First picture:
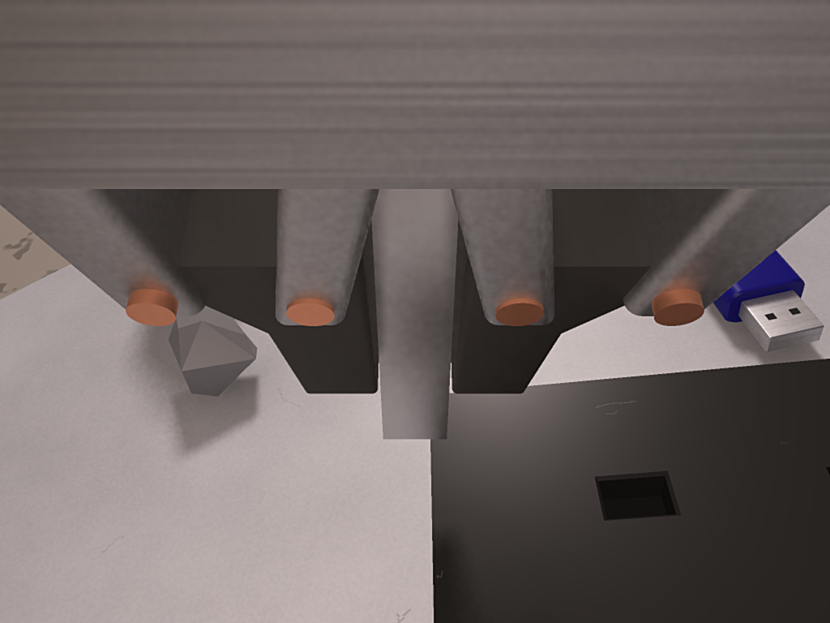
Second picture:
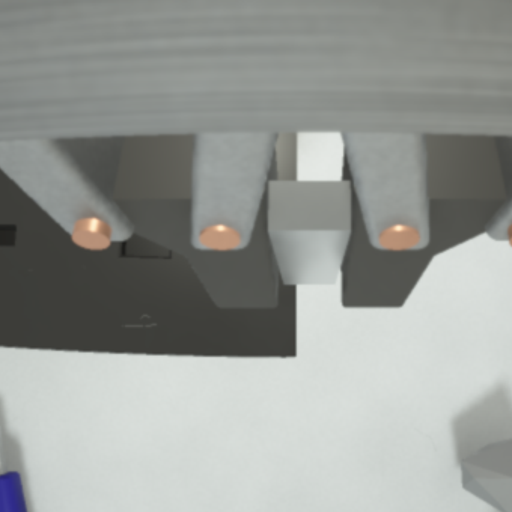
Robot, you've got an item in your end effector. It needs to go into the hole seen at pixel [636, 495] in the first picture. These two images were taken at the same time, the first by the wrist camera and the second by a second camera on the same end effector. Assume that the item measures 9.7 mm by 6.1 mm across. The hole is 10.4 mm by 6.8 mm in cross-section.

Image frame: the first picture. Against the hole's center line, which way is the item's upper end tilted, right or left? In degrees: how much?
8° right
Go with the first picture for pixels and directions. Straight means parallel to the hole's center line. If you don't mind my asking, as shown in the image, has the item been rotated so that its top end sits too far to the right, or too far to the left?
Its top end sits 8° too far to the right.
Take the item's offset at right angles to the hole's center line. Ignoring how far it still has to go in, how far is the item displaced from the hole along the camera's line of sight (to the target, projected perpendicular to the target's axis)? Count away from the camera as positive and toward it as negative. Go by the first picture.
+5.3 mm
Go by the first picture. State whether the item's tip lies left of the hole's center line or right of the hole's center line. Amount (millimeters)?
33.4 mm left
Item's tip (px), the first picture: (414, 422)
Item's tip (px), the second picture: (309, 268)
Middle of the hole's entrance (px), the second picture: (145, 239)
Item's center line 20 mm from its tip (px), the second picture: (309, 247)
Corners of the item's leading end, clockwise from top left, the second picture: (284, 252), (335, 252), (335, 284), (284, 284)
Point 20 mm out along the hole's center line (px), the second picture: (132, 217)
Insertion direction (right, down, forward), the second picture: [-0.14, 0.20, 0.97]
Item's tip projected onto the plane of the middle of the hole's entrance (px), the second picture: (300, 278)
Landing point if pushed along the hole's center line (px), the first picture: (426, 472)
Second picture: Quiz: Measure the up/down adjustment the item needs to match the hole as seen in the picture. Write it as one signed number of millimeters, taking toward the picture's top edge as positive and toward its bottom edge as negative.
+7.4 mm
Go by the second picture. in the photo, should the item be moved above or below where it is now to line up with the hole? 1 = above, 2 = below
1
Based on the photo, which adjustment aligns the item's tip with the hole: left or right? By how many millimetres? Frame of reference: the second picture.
33.0 mm left
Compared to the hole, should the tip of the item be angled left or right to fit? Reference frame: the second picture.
Left.
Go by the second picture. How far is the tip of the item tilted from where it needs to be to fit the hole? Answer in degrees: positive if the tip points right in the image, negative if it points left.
+8°
